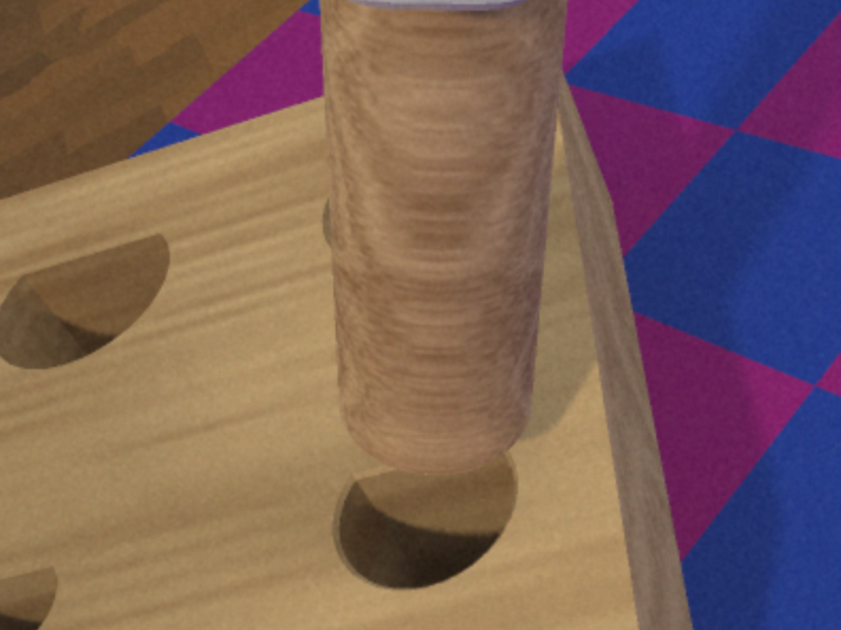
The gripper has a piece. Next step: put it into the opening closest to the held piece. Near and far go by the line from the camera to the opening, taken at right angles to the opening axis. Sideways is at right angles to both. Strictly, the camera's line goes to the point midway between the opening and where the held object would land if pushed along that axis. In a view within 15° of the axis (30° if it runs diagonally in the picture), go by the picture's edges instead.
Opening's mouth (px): (423, 502)
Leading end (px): (435, 398)
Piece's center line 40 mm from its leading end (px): (442, 57)
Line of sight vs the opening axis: 41°
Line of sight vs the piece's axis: 42°
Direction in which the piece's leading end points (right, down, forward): [-0.02, 0.76, 0.64]
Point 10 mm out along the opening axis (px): (387, 443)
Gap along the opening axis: 10 mm
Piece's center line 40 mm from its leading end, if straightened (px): (259, 87)
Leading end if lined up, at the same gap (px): (385, 440)
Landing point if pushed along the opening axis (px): (470, 461)
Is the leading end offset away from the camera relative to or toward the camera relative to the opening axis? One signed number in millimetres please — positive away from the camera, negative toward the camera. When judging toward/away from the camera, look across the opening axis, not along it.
1
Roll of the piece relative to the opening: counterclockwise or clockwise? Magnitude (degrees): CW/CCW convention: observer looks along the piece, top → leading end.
Clockwise, 2°
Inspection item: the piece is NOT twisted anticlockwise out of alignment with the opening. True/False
True
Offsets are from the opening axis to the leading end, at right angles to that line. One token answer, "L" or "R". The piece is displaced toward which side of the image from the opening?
R
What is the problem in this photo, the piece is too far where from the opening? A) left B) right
B
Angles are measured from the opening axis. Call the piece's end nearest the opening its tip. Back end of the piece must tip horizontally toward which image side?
Left
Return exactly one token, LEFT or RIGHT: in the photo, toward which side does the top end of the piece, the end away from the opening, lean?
RIGHT
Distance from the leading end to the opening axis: 6 mm
